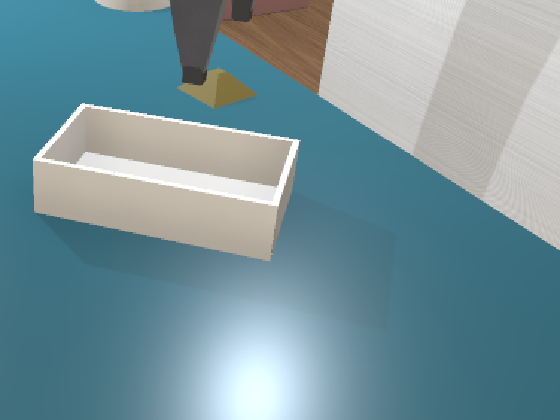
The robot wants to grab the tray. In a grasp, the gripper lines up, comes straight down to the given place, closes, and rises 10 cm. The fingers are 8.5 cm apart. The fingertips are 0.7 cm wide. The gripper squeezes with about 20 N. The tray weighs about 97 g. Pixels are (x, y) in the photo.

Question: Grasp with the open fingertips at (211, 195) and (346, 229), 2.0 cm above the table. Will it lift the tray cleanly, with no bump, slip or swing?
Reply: Yes
